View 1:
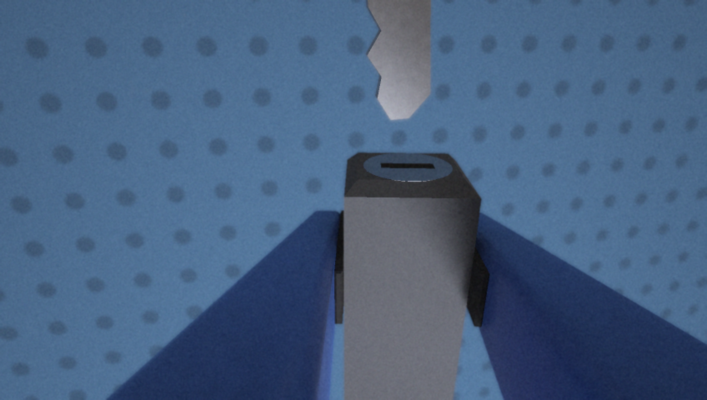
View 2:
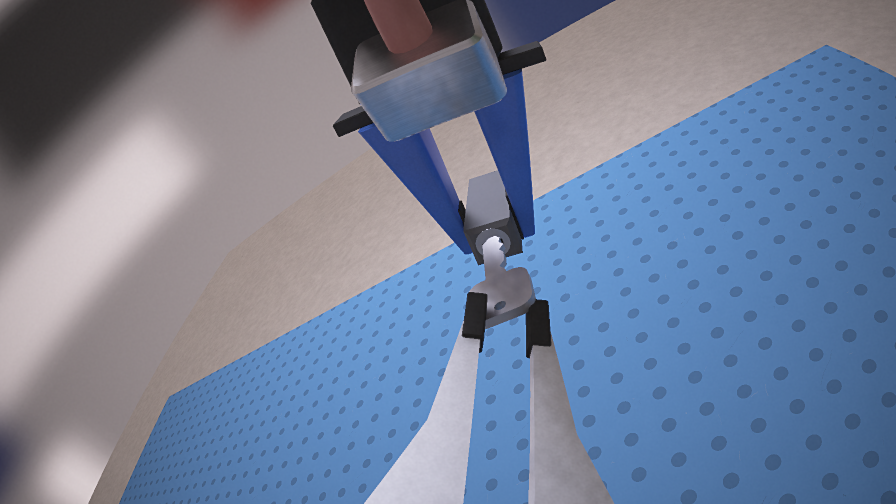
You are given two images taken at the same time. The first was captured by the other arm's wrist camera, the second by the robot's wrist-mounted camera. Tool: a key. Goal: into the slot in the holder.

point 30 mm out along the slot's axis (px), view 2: (492, 286)
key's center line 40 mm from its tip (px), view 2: (500, 299)
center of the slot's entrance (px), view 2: (493, 243)

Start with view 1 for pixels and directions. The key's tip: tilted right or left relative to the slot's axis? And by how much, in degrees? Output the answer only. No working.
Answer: right, 4 degrees
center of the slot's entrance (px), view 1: (407, 166)
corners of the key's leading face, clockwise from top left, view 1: (387, 116), (405, 114), (408, 118), (390, 120)
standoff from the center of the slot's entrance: 10 mm
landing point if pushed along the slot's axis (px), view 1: (394, 181)

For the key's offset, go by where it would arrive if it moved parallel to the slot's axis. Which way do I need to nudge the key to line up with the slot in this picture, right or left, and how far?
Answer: Right, 2 mm

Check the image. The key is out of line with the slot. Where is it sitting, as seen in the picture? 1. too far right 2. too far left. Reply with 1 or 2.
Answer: 2
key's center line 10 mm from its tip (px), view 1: (396, 40)

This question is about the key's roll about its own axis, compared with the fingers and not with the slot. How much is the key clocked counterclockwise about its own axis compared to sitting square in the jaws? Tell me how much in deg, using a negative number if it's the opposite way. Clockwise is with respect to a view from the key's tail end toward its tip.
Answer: 31
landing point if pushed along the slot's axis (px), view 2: (493, 227)

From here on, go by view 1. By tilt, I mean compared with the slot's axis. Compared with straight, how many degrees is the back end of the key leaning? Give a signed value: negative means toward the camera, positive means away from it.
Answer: -2°

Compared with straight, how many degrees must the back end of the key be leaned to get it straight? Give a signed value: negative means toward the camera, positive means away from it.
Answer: +2°
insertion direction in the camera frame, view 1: [0.00, 0.91, 0.41]

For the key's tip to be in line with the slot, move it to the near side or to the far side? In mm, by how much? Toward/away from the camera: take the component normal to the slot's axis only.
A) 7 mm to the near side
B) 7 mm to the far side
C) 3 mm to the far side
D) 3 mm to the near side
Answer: B

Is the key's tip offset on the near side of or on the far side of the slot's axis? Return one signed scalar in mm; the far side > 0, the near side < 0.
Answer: -7
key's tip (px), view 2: (493, 239)
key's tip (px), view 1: (398, 117)

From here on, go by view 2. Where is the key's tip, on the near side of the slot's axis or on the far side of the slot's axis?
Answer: near side

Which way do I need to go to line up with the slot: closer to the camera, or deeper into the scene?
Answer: Deeper into the scene.
